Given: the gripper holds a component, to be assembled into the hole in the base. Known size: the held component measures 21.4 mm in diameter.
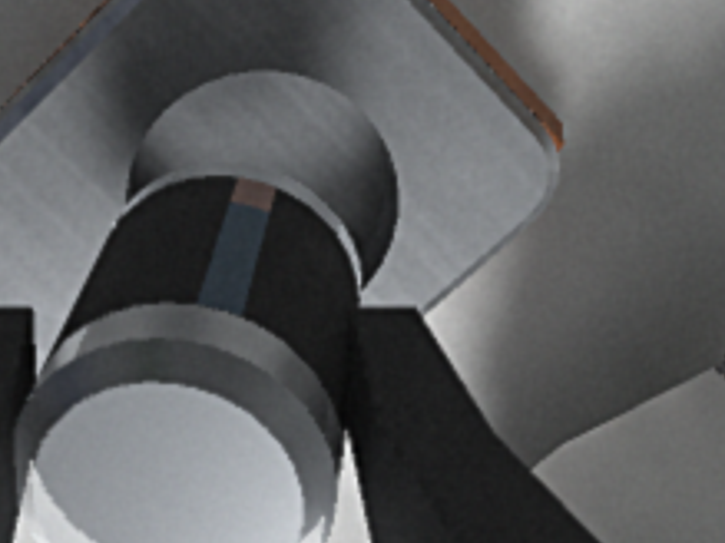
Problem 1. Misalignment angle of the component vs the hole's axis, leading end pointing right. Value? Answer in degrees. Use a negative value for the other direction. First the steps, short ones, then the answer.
Leading end at [233, 272]
30 mm back along its center line: [175, 469]
If it were straight, that would be at [241, 428]
The difference has a component of 70.3 px left
At about 15.4 px/mm, that's 70.3 / 15.4 = 4.6 mm
Its tail end leans asin(4.6 / 30) = 9° that way, so its leading end points right
Answer: +9
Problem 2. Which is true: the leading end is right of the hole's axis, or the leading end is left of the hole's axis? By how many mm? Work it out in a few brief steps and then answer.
Leading end at [233, 272], hole at [262, 206]
Gap along the axis ≈ 9.4 mm
Pushed straight in, it lands at [231, 237]
Its miss has a component of 32.8 px left
Scale that way ≈ 11.26 px/mm
Offset = 32.8 / 11.26 = 2.9 mm
Answer: 2.9 mm left
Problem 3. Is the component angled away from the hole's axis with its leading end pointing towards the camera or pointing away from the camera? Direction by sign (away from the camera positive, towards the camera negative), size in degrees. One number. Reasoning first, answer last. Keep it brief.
Leading end at [233, 272]
30 mm back along its center line: [175, 469]
If it were straight, that would be at [241, 428]
The difference has a component of 39.1 px away from the camera
At about 13.91 px/mm, that's 39.1 / 13.91 = 2.8 mm
Its tail end leans asin(2.8 / 30) = 5° that way, so its leading end points towards the camera
Answer: -5
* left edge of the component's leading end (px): [132, 275]
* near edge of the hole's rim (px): [251, 71]
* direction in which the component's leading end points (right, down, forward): [0.15, -0.44, 0.88]
